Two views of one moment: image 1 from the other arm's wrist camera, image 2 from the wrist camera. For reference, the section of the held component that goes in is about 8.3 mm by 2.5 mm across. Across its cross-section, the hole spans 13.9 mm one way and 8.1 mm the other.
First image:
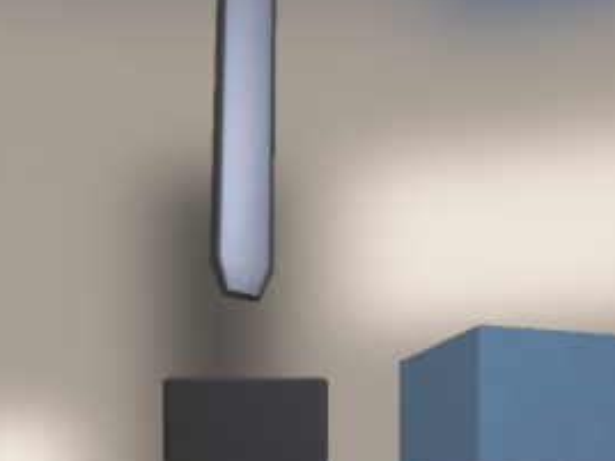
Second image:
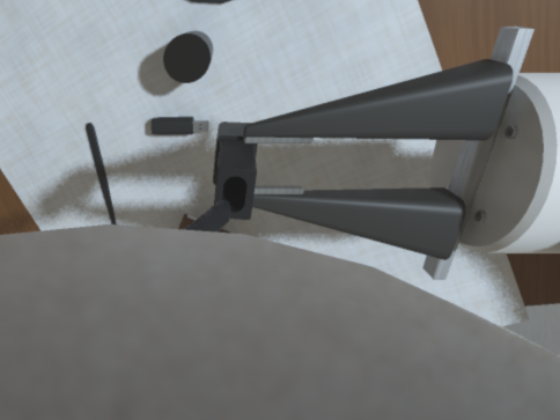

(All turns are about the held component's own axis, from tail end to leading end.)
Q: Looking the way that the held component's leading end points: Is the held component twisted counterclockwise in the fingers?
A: Yes

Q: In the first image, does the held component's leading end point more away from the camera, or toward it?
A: Toward
